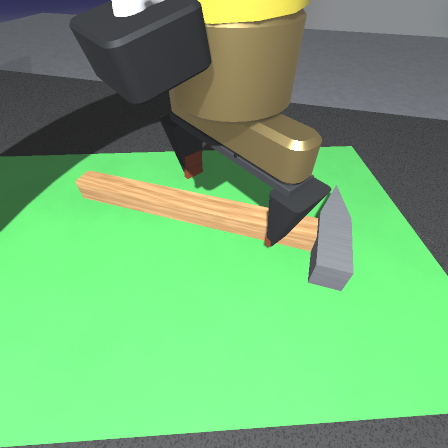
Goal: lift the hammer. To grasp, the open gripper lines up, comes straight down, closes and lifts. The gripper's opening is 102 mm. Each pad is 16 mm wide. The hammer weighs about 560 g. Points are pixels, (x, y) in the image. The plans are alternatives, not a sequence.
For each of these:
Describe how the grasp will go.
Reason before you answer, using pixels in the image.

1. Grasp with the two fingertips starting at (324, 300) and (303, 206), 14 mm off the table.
Way in: clear.
The fingers overlap it by 13 mm from their tips.
Width at the pads: 64 mm
Once gripped, the pads press on it about 15° from head-on.
Weight: about 560 g
Center of mass: (309, 233), 16 mm horizontally from the middle of where it's gripped
The pads can hold that.
Answer: It's held firmly, and lifts cleanly.

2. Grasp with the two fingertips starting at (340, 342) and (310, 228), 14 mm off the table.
Way in: a finger hits the hammer at (323, 218).
Answer: A finger hits the hammer on the way in.

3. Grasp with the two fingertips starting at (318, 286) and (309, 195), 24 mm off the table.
Way in: clear.
The fingers overlap it by 3 mm from their tips.
They meet a corner or a slope.
That's too steep for friction to hold.
Answer: It slips out as the fingers close.

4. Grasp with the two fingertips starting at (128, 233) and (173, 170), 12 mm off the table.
Way in: clear.
The fingers overlap it by 8 mm from their tips.
Width at the pads: 24 mm
Once gripped, the pads press on it head-on.
Weight: about 560 g
Center of mass: (309, 233), 161 mm horizontally from the middle of where it's gripped
That's more twist than the pads can resist.
Answer: It swings in the fingers, since they grip too far from its center of mass.

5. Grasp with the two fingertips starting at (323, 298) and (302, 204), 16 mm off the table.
Way in: clear.
The fingers overlap it by 11 mm from their tips.
Width at the pads: 64 mm
Once gripped, the pads press on it about 15° from head-on.
Weight: about 560 g
Center of mass: (309, 233), 17 mm horizontally from the middle of where it's gripped
The pads can hold that.
Answer: It's held firmly, and lifts cleanly.
